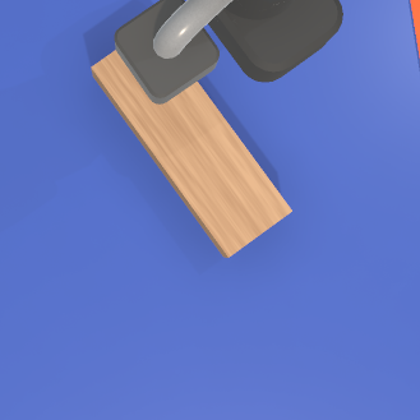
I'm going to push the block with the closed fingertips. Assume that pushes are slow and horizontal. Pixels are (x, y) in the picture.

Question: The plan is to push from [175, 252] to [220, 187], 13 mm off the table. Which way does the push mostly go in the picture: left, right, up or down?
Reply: up

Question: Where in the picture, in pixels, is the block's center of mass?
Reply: [189, 141]

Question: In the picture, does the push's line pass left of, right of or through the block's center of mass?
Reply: Right of it

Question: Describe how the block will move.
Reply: It slides, and turns counterclockwise by about 20° (seen from above).
